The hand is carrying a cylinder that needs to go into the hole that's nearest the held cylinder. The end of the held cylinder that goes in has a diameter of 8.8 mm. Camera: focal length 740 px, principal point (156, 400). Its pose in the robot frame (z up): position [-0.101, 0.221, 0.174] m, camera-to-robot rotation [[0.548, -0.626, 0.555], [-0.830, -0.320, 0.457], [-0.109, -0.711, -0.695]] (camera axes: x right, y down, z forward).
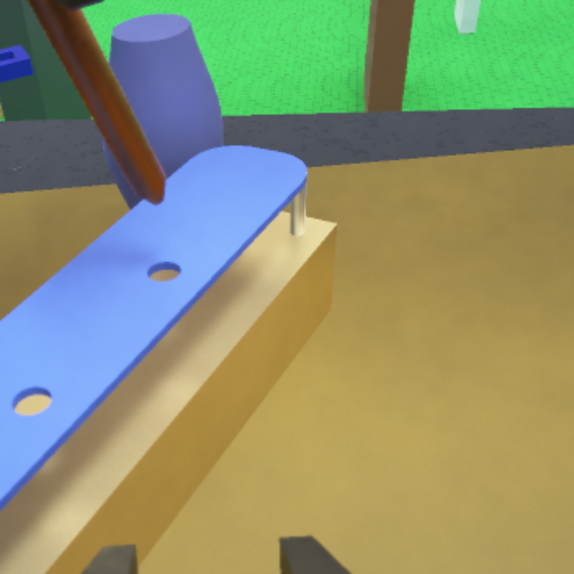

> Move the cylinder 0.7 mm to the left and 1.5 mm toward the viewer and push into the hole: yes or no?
No. Tilt the cylinder's top 18 degrees to the right and 5 degrees away from the viewer, pivoting on its bottom. Then make that move, and push it straight in.
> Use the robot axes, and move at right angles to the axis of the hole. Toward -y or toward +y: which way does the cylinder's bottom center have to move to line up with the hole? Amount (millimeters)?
-y, 0.3 mm
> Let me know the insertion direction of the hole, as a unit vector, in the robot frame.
[0.00, 0.00, -1.00]
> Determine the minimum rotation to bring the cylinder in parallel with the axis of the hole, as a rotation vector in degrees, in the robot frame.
[11, 15, 0]
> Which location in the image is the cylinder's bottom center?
(158, 200)
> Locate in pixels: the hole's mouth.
(164, 271)
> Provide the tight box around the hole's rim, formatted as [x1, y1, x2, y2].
[147, 261, 181, 281]
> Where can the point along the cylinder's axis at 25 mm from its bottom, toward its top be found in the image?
(113, 116)
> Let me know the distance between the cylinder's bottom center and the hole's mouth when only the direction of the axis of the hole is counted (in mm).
20.3 mm
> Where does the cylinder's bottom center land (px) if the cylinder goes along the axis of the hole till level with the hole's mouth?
(166, 268)
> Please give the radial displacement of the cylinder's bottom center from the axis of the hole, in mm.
1.7 mm
